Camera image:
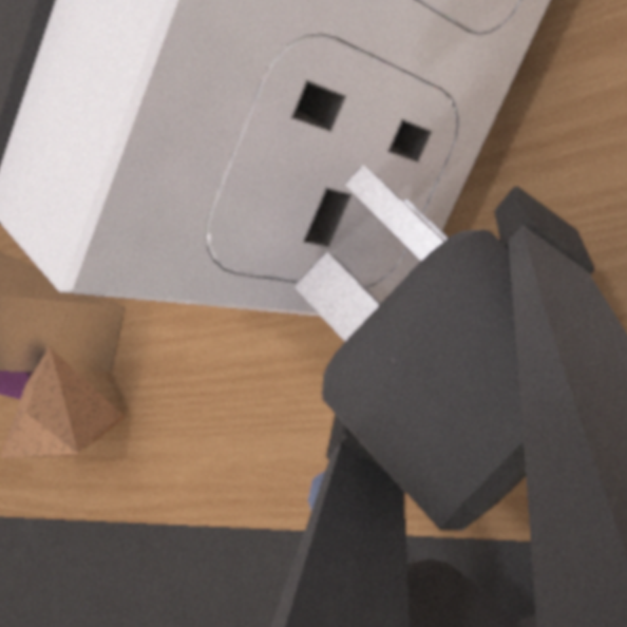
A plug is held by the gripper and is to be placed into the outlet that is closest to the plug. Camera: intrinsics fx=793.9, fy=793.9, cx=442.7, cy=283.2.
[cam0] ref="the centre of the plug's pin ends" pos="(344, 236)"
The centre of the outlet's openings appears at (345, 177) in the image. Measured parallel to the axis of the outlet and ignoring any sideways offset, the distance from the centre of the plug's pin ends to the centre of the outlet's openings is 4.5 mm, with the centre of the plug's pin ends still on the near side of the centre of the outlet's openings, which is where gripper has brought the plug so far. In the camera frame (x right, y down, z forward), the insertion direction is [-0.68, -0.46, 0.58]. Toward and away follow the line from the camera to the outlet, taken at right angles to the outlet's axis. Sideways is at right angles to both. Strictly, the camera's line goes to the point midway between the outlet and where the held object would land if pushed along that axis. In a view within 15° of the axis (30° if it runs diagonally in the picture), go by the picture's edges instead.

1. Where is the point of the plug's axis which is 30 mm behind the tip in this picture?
(468, 363)
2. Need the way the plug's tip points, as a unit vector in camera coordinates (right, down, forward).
[-0.69, -0.68, 0.27]
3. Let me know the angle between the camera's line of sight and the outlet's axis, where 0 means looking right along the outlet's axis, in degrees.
45 degrees
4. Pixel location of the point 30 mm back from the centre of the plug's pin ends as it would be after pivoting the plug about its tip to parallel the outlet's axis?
(468, 324)
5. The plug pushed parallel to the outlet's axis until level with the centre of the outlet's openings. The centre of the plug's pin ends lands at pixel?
(327, 225)
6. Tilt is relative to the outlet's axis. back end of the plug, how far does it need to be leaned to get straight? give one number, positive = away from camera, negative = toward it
-19°
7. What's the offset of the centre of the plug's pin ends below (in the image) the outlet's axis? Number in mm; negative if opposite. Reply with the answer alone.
+8.3
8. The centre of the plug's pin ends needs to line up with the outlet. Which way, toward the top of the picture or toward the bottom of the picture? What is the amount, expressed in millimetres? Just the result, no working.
Up, 8.3 mm
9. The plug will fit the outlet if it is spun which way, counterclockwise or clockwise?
counterclockwise
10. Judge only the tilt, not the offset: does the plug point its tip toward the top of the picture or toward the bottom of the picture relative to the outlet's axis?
Up
